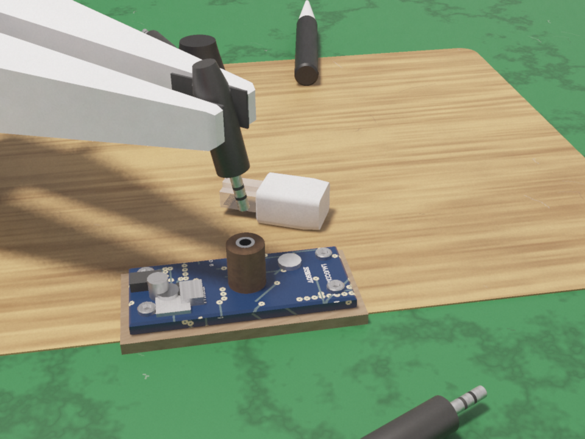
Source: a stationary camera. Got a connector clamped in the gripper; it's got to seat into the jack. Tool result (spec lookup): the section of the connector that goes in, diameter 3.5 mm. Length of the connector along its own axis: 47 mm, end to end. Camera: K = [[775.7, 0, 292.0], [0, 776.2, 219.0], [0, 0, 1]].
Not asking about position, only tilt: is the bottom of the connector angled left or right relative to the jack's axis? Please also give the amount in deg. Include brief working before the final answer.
Bottom at [244, 209]
30 mm back along its center line: [219, 119]
If it were straight, that would be at [239, 118]
The difference has a component of 20.6 px left
At about 3.59 px/mm, that's 20.6 / 3.59 = 5.7 mm
Its top leans asin(5.7 / 30) = 11° that way, so its bottom points right
Answer: Right, 11 deg

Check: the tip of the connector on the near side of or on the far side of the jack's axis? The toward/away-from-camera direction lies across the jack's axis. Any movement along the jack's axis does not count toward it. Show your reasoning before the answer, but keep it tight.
Bottom at [244, 209], jack at [245, 242]
Gap along the axis ≈ 9.5 mm
Pushed straight in, it lands at [245, 235]
Its miss has a component of 6.5 px to the far side
Scale that way ≈ 1.83 px/mm
Offset = 6.5 / 1.83 = 3.6 mm
Answer: Far side
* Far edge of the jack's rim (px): [245, 238]
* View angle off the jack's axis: 56 deg
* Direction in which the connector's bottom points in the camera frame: [0.20, 0.83, 0.52]
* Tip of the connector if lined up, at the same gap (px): [243, 215]
